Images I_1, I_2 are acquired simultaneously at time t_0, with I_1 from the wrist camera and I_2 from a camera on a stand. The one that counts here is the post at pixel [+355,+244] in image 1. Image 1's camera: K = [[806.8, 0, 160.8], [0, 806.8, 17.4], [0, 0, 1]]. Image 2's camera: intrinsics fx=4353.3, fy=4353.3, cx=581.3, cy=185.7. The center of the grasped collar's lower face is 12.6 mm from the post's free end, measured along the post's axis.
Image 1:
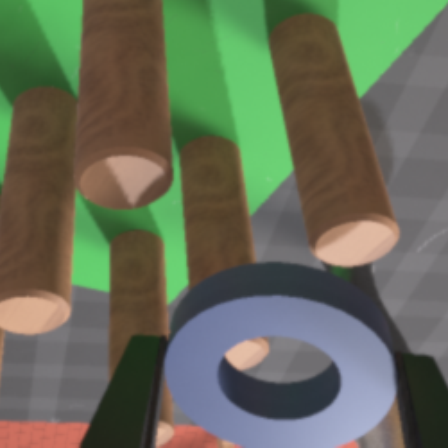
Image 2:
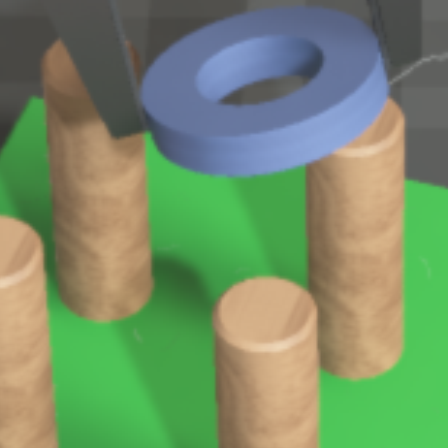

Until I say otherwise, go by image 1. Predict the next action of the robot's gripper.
Tilt the grasped collar's rear end 6 deg right and 15 deg to the far side, pivoting on its leading end. Shift the grasped collar 16.4 mm right and 6.0 mm to the near side. Then slide it straight on.
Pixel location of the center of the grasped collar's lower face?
(278, 342)
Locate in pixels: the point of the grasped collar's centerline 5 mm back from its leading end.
(278, 366)
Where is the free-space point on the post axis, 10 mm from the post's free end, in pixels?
(368, 296)
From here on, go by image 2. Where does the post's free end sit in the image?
(354, 117)
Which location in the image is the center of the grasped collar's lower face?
(269, 110)
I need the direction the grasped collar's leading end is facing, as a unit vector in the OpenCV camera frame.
[0.17, 0.83, 0.53]
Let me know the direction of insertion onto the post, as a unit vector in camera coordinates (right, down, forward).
[-0.03, 0.71, 0.70]
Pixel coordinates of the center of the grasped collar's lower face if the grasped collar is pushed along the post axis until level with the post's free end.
(271, 168)
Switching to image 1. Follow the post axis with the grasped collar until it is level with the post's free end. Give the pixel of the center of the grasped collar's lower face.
(268, 276)
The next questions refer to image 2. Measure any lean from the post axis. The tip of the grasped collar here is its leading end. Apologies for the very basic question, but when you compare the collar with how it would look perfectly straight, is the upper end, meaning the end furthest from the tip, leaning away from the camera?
Yes
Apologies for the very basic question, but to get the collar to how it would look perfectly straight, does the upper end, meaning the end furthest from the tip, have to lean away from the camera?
No
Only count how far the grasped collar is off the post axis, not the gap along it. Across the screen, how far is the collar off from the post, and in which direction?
13.3 mm to the left
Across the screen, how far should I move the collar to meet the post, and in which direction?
13.3 mm to the right
